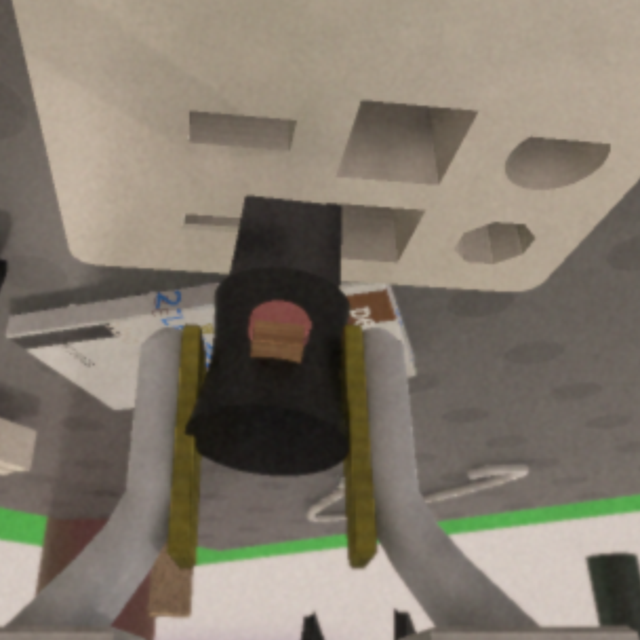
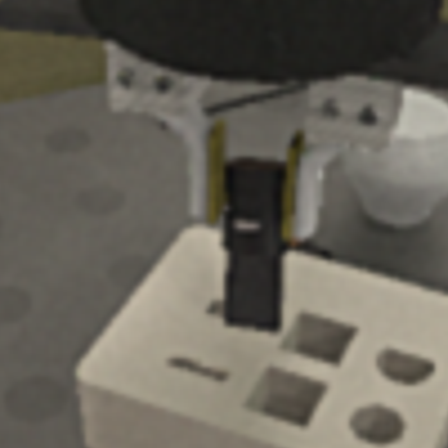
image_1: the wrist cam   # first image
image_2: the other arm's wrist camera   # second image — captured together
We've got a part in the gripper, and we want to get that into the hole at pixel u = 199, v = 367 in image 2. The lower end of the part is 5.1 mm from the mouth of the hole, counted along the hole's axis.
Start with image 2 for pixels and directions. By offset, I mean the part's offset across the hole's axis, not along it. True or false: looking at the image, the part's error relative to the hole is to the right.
True
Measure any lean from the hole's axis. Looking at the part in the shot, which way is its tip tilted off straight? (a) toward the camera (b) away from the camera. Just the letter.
a
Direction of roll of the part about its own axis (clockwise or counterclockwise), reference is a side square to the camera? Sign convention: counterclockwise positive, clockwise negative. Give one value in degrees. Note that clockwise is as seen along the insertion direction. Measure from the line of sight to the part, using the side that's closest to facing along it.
-17
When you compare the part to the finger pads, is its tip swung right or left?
Right
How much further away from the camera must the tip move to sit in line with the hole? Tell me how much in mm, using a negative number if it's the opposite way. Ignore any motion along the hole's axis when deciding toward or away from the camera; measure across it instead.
-8.9
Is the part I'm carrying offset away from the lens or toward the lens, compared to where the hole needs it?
It's offset away from the lens.
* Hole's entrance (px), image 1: [229, 224]
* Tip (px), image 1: [293, 206]
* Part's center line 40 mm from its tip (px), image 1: [267, 436]
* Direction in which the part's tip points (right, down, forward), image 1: [0.09, -0.67, 0.73]
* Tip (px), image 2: [253, 328]
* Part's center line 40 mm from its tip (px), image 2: [257, 167]
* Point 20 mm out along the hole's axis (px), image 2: [198, 304]
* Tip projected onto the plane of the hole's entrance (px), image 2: [252, 343]
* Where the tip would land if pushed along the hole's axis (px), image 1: [292, 178]
